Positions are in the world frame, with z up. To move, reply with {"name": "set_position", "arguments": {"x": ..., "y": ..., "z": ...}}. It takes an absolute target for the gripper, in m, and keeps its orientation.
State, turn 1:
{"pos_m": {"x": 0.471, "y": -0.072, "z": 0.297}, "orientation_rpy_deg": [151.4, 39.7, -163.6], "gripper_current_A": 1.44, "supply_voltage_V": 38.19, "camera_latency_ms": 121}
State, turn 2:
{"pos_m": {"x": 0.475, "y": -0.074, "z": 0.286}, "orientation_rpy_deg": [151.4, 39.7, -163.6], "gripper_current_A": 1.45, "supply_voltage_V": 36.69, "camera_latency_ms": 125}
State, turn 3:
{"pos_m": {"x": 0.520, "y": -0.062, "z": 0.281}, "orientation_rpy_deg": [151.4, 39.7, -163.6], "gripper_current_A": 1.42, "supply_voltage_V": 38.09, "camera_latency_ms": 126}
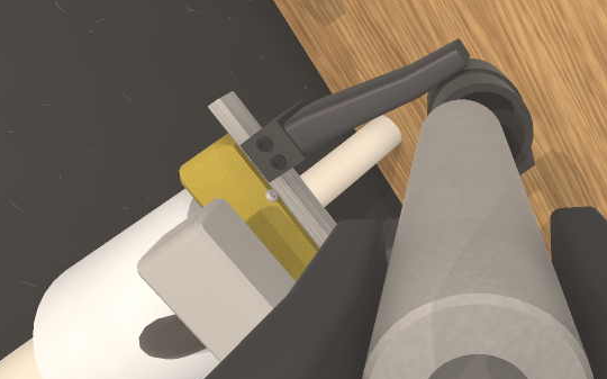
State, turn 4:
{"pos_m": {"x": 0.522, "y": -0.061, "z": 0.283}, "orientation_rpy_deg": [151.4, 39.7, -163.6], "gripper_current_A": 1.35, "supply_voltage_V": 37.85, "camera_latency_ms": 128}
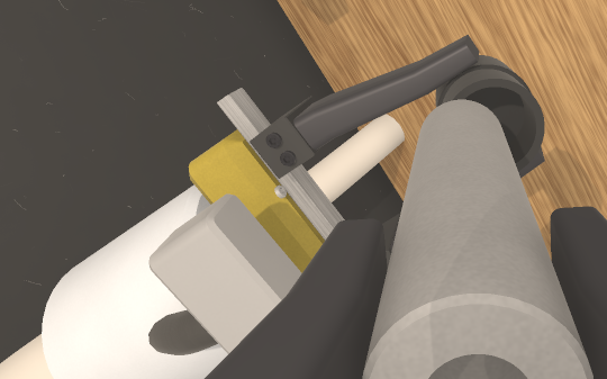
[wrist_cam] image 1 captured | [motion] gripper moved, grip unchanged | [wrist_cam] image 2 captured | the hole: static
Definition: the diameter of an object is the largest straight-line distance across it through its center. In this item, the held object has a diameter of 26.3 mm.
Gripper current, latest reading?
1.35 A
